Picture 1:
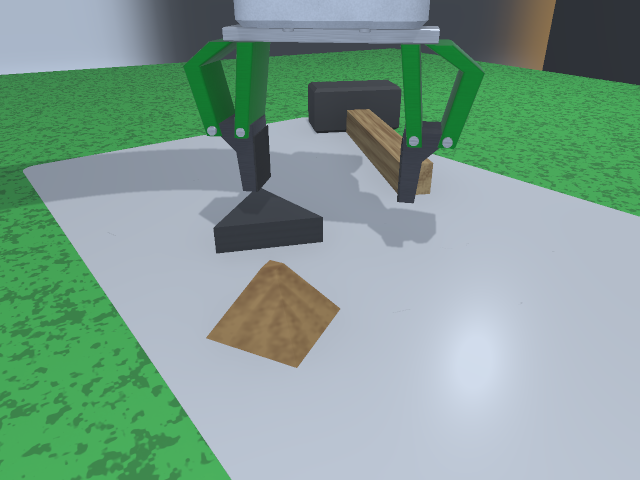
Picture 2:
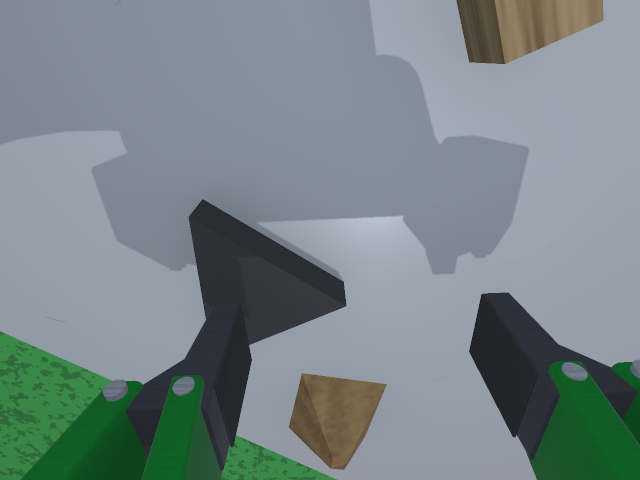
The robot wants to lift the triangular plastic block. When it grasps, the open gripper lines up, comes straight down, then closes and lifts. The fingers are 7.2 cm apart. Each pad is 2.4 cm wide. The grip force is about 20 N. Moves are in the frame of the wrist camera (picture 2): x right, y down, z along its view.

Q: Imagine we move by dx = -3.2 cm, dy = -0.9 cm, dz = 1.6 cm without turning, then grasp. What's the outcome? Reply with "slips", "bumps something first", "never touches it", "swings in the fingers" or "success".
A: success

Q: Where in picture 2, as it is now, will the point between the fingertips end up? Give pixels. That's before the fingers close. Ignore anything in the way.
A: [265, 292]

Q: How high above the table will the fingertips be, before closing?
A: 1.2 cm

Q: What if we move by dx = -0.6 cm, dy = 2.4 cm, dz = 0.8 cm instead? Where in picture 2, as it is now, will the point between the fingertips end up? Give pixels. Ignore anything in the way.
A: [339, 393]
